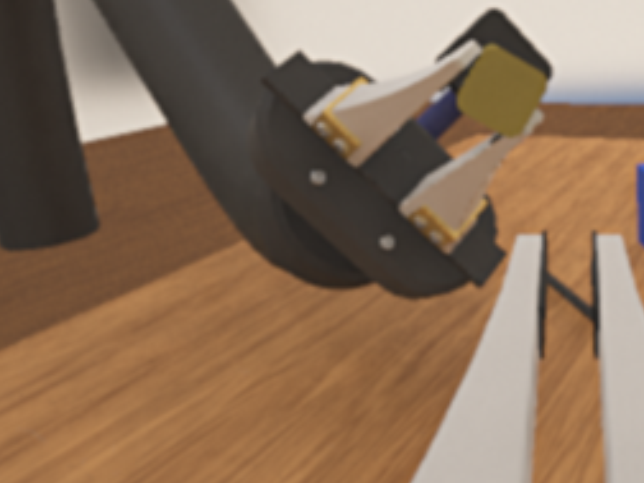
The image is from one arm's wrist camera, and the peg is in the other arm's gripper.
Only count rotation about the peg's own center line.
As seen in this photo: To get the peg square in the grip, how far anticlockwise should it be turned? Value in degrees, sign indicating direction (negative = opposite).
-17
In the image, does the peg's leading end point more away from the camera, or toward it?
Toward
